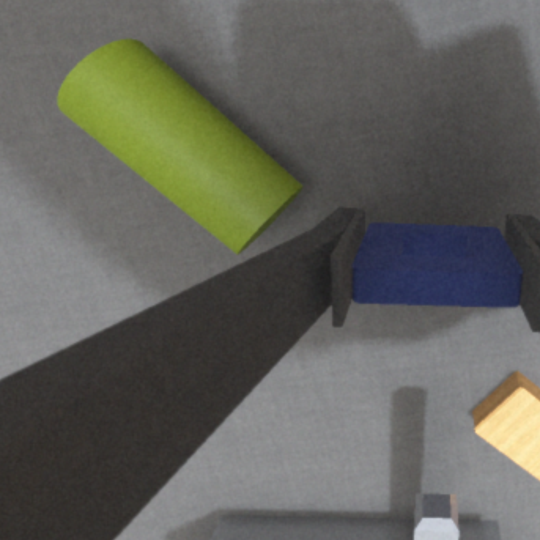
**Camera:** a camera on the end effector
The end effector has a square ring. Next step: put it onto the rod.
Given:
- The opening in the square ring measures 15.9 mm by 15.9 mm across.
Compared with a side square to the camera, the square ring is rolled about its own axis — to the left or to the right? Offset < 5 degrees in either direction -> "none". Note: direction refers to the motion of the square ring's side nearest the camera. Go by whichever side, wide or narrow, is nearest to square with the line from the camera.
none
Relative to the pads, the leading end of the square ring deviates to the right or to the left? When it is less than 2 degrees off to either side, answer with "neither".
neither
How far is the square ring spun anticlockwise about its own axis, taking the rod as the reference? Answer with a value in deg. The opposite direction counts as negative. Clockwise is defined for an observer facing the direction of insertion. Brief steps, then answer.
Across its leading end, its midline runs from (361, 272) to (506, 277)
Matched to the rod, that would run from (362, 271) to (506, 277)
So it's rolled about 1° anticlockwise
Answer: 1
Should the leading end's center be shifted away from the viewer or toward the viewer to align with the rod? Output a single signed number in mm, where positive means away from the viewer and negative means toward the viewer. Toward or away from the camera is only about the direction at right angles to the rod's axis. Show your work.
Leading end at (434, 274), rod at (436, 505)
Gap along the axis ≈ 42.2 mm
Pushed straight on, it lands at (427, 425)
Its miss has a component of 79.2 px away from the viewer
Scale that way ≈ 3.26 px/mm
Offset = 79.2 / 3.26 = 24.3 mm
Answer: -24.3
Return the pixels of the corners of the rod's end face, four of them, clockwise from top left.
(423, 494), (450, 494), (451, 518), (422, 517)
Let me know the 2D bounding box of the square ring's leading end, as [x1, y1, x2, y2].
[350, 248, 520, 309]
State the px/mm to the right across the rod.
4.8
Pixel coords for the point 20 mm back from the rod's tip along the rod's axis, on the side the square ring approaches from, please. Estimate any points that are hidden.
(441, 427)
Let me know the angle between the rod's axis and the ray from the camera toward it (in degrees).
42
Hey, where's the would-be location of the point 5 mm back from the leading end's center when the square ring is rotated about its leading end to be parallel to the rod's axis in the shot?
(435, 254)
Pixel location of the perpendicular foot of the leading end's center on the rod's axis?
(448, 325)
